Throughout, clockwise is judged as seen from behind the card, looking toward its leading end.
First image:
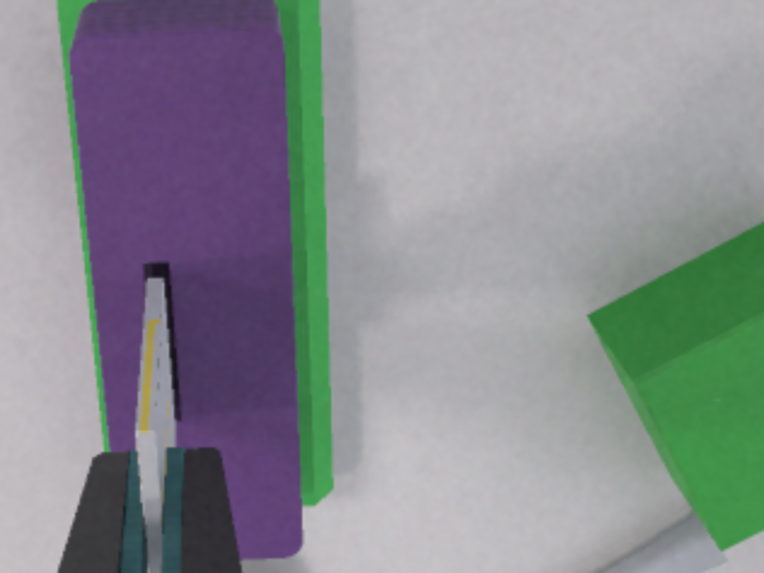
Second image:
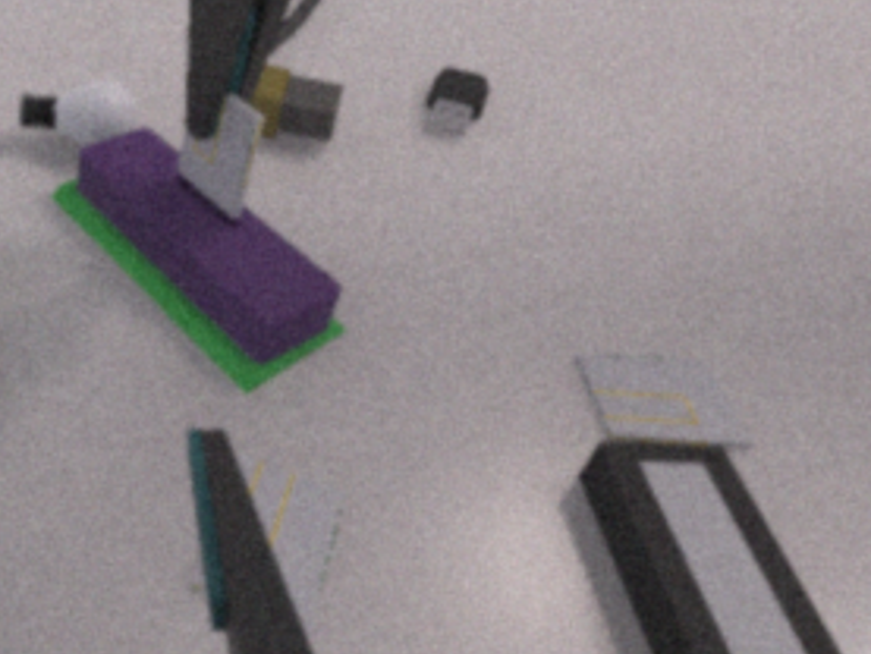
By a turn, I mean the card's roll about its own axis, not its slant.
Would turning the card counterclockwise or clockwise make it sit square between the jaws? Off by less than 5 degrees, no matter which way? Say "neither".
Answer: neither
